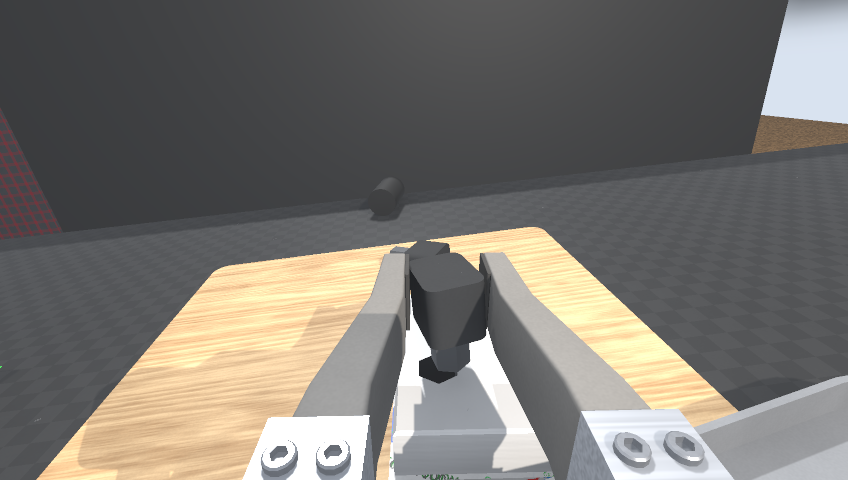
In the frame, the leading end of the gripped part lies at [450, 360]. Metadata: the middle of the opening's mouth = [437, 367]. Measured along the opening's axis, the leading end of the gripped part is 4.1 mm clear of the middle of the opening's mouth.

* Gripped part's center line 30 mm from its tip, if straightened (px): [453, 289]
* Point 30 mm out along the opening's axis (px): [438, 298]

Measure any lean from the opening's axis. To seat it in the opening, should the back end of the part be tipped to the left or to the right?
right

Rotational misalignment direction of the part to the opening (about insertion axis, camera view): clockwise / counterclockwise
counterclockwise

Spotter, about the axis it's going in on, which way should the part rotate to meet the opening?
Clockwise
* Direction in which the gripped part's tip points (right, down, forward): [0.09, 0.93, 0.35]
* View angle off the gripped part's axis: 51.9°
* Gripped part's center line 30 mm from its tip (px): [444, 287]
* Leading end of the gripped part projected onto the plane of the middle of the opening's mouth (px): [450, 369]

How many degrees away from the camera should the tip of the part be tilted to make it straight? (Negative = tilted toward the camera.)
2.4°

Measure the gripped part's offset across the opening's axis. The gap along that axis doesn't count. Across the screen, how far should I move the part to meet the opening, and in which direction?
4.8 mm to the left

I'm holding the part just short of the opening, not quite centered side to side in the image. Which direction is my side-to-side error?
Rightward.
